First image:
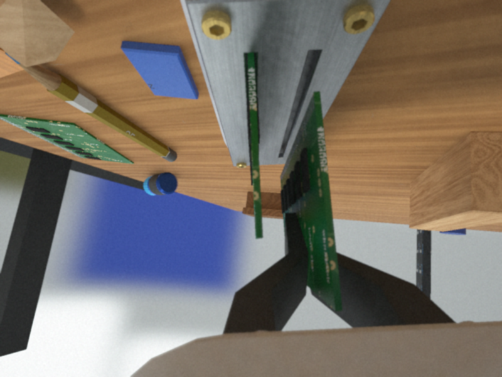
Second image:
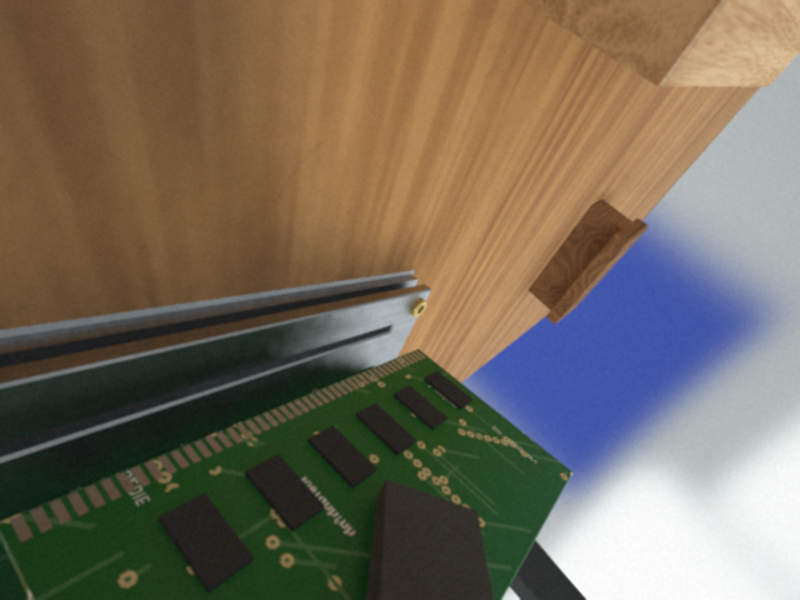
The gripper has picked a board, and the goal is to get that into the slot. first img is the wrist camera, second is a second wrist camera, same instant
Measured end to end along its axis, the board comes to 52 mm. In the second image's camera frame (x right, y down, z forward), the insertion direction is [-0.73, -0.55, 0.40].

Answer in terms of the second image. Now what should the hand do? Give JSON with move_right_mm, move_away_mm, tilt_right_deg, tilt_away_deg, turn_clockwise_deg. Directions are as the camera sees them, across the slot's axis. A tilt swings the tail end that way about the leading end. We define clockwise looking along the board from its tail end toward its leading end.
{"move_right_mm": -0.1, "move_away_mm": -0.4, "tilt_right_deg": 0, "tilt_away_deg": 0, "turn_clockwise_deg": 0}
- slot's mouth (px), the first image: x=291, y=126
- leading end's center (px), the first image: x=292, y=150
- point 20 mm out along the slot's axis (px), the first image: x=294, y=172
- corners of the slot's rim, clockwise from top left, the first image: x=308, y=54, x=319, y=54, x=283, y=157, x=278, y=157
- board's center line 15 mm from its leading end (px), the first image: x=294, y=185
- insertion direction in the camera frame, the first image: [-0.05, -0.98, 0.18]
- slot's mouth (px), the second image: x=263, y=369
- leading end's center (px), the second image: x=294, y=401
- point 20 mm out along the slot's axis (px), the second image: x=323, y=431
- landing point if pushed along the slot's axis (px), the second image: x=263, y=370
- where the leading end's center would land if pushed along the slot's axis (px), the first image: x=290, y=126
